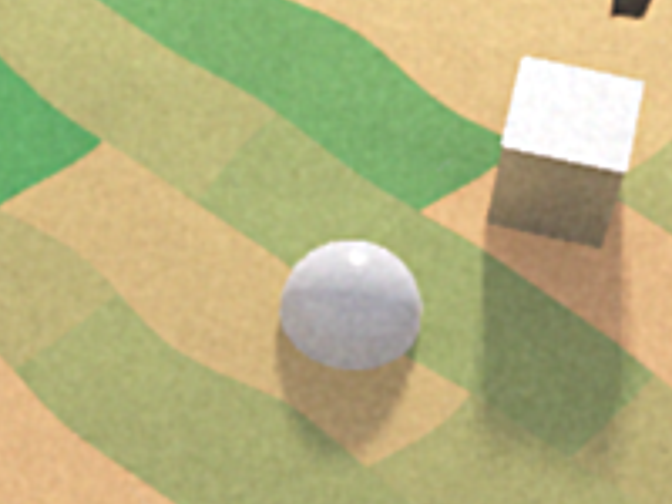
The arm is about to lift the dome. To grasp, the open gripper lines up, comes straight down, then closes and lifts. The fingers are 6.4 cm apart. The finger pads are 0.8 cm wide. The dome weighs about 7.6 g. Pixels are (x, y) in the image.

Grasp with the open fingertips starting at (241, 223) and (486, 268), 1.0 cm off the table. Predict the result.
It slips out as the fingers close.
